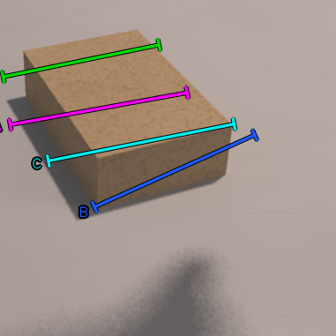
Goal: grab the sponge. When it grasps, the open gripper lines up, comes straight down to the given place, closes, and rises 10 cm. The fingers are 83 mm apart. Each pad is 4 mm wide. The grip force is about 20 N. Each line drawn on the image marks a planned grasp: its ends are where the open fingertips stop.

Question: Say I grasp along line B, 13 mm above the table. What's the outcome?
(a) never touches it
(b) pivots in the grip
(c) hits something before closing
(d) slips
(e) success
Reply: d
